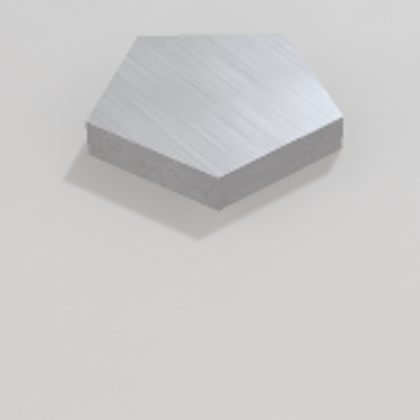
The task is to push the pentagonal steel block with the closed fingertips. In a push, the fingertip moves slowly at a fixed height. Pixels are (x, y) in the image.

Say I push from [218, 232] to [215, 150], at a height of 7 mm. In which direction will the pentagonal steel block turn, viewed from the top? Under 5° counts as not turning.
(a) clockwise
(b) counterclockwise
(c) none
c
